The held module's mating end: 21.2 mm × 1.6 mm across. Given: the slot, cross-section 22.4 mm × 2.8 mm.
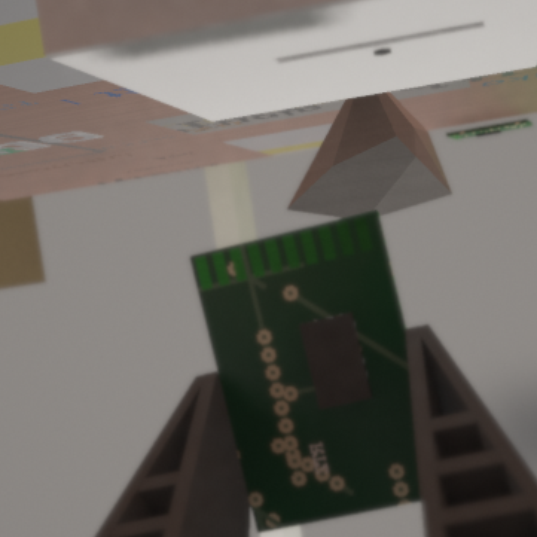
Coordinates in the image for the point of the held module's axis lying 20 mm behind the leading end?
(326, 411)

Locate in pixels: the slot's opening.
(378, 42)

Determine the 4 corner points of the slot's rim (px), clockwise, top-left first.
(274, 58), (484, 21), (484, 26), (279, 63)

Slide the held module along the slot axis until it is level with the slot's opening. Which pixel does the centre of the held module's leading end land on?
(257, 62)

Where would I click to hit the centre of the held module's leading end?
(282, 232)

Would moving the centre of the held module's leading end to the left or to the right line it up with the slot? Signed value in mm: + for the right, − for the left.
13.1

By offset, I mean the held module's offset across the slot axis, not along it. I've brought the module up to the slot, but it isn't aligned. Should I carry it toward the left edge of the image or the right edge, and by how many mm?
The right edge, 13.1 mm

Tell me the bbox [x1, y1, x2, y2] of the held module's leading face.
[188, 209, 378, 255]

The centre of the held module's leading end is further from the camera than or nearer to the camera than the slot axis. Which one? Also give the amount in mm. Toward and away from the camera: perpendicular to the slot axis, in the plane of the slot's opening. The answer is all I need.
further, 0.3 mm

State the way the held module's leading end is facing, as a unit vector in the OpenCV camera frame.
[-0.24, -0.97, -0.03]

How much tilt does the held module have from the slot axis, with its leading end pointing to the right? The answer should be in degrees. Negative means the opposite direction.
-5.3

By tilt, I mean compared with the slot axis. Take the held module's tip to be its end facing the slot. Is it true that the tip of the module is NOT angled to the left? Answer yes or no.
no

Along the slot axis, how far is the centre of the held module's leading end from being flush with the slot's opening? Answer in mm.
18.5 mm

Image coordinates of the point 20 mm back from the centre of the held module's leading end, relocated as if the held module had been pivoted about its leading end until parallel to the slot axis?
(309, 414)
